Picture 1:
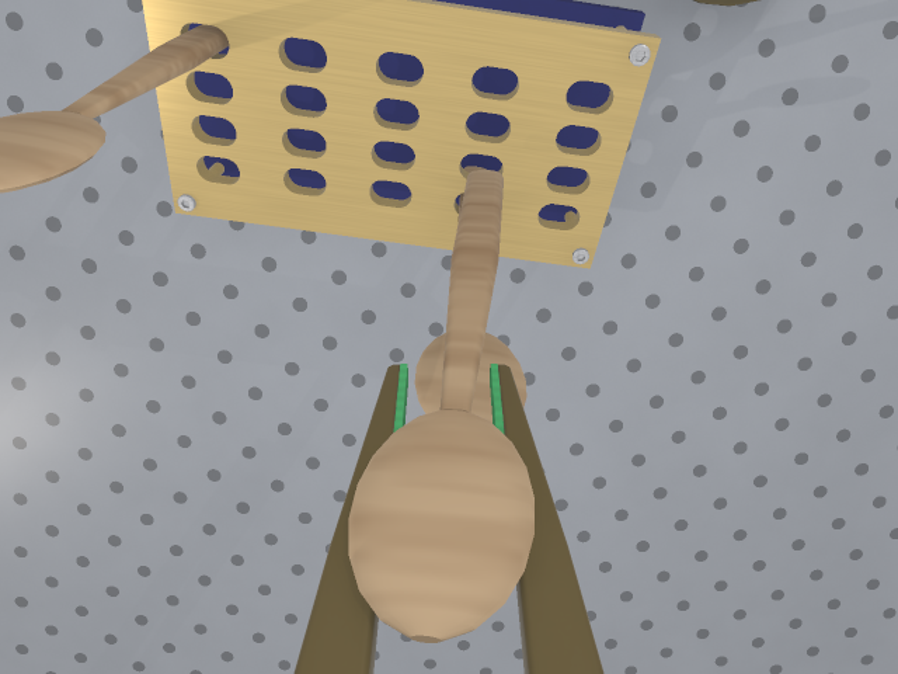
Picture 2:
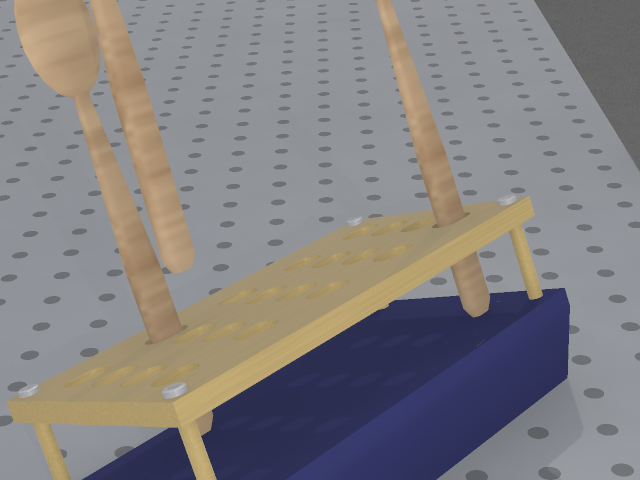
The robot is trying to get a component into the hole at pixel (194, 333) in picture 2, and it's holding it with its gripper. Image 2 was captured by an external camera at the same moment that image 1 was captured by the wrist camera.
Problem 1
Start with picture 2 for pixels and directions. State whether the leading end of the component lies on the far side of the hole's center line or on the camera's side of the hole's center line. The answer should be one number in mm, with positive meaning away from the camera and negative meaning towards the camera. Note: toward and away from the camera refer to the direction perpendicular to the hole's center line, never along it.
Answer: -5.1
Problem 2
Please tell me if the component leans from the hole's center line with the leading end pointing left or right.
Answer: Left
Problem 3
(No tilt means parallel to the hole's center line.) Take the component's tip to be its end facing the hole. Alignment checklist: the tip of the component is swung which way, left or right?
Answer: left
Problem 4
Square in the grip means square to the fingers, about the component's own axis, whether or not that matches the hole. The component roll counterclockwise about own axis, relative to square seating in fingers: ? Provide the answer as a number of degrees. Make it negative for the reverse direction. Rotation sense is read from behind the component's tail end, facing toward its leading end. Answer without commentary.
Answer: 0
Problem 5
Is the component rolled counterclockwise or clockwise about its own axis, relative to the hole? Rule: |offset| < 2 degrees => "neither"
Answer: Counterclockwise
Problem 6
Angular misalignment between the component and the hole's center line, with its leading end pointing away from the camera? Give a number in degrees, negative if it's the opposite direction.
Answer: -1
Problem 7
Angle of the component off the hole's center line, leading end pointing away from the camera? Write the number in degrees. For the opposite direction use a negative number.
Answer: -1
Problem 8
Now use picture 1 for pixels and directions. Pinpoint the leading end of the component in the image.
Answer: (485, 175)
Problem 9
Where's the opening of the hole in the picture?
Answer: (481, 168)
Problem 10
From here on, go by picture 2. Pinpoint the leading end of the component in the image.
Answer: (182, 270)
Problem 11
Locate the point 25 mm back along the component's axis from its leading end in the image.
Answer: (159, 192)
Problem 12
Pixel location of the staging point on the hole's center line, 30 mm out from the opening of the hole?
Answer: (163, 243)
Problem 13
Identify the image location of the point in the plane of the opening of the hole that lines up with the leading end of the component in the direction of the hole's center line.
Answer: (204, 333)
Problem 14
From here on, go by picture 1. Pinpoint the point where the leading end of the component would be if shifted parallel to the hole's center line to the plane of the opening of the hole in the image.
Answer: (485, 153)
